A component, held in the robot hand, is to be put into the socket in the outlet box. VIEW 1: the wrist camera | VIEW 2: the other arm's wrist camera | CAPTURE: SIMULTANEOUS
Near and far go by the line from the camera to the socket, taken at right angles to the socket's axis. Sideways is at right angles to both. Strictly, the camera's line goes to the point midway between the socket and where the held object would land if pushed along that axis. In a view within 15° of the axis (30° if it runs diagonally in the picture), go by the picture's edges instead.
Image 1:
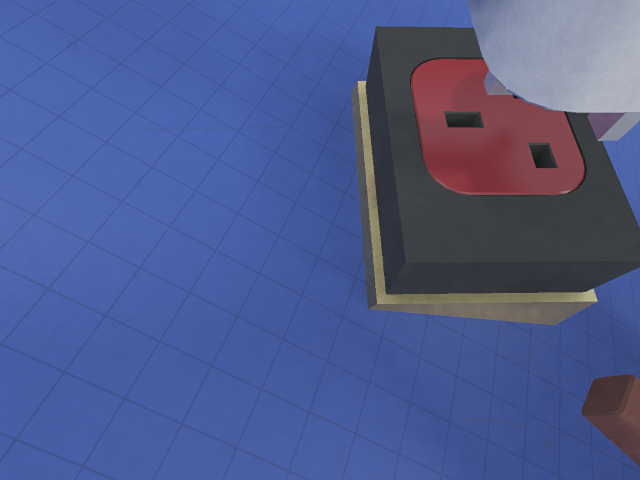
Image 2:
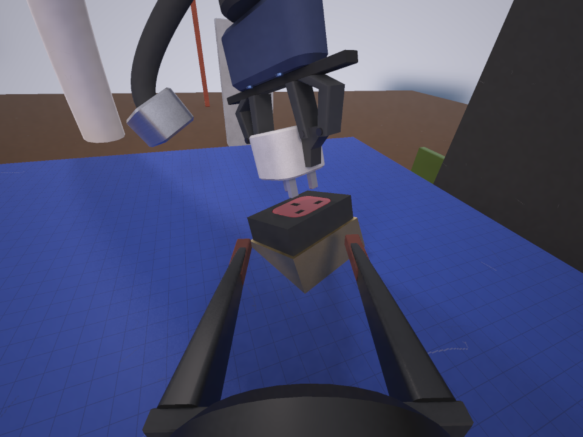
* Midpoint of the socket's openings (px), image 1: [493, 119]
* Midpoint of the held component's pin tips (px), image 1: [538, 89]
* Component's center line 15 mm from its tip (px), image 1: [584, 22]
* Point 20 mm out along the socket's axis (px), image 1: [537, 48]
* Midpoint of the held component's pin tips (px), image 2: [295, 191]
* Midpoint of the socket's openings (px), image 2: [301, 205]
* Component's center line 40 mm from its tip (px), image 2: [285, 140]
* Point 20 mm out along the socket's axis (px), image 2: [297, 182]
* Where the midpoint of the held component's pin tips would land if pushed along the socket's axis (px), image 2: [299, 207]
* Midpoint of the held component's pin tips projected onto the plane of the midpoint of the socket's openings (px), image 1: [506, 135]
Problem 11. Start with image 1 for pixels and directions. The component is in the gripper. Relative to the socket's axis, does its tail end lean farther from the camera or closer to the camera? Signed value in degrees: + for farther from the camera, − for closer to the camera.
-1
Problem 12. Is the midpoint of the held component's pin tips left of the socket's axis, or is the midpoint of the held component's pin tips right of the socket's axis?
Right
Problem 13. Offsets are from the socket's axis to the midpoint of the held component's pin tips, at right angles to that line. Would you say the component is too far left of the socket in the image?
No
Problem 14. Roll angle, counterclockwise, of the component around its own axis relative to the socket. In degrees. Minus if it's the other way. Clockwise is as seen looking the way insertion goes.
0
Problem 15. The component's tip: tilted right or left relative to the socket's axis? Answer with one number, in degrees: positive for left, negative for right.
-1
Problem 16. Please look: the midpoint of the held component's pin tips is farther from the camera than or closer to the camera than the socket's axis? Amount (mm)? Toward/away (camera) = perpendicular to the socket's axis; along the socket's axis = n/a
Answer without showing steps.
Closer, 3 mm
